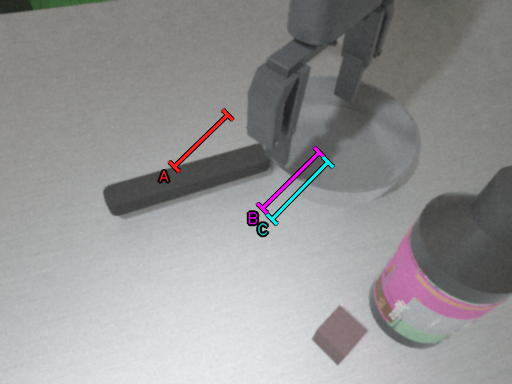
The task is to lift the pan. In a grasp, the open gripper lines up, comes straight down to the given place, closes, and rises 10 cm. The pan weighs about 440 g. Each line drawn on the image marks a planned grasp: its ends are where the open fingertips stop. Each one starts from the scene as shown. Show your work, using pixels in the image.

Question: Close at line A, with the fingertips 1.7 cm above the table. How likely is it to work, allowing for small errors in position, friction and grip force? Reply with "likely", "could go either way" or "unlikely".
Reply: Open fingertips: [174, 166] and [227, 114]
Way in: a finger hits the pan at [175, 166].
Answer: unlikely

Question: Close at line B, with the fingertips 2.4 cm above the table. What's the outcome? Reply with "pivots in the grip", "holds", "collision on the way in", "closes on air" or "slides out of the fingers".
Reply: Open fingertips: [262, 208] and [319, 152]
Way in: clear.
The fingers overlap it by 0.9 cm from their tips.
Width at the pads: 0.6 cm
Once gripped, the pads press on it about 10° from head-on.
Weight: about 440 g
Center of mass: [322, 147], 6.0 cm horizontally from the middle of where it's gripped
That's more twist than the pads can resist.
Answer: pivots in the grip
